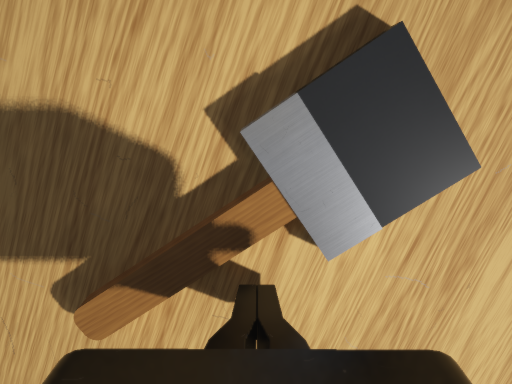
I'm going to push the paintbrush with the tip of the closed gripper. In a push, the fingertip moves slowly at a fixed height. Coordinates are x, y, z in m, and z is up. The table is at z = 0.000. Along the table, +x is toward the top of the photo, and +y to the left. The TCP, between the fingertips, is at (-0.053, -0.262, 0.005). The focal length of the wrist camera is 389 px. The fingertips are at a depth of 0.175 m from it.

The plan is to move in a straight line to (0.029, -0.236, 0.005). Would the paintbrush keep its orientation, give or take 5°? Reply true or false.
false

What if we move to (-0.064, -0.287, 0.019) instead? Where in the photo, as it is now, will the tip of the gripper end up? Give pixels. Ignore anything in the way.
(316, 339)
